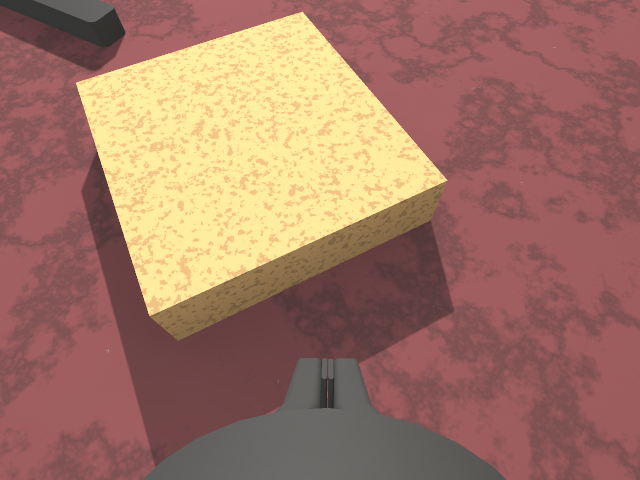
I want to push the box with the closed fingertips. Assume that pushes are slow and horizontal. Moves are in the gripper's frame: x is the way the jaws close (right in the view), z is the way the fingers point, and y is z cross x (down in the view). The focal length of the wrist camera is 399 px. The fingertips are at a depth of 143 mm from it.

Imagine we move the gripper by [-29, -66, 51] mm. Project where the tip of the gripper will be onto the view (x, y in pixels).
[266, 192]

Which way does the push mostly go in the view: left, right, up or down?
up

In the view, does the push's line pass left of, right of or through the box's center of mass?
Through it

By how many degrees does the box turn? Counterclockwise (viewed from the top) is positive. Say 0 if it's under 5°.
0

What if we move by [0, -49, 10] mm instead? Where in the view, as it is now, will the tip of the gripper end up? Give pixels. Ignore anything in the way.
[328, 244]

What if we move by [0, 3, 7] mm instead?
[327, 379]

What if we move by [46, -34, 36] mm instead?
[433, 269]

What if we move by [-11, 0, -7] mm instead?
[294, 391]

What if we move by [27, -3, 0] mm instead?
[402, 374]
